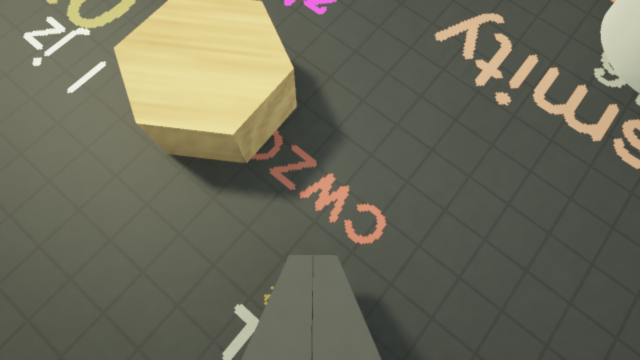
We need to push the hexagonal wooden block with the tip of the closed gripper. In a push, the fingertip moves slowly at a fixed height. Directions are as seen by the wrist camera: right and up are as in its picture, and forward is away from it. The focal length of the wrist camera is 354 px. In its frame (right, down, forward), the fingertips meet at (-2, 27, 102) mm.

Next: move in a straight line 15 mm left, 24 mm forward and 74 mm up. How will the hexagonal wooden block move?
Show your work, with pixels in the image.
The push goes from (312, 272) to (273, 48).
In the image, it goes mostly up.
The center of mass is at (213, 79).
The push's line passes right of the center of mass.
Pushing up, right of the center of mass, turns it counterclockwise.
Answer: It slides, and turns counterclockwise by about 30° (seen from above).

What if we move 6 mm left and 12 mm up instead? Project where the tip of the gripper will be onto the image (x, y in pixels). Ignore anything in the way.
(291, 232)
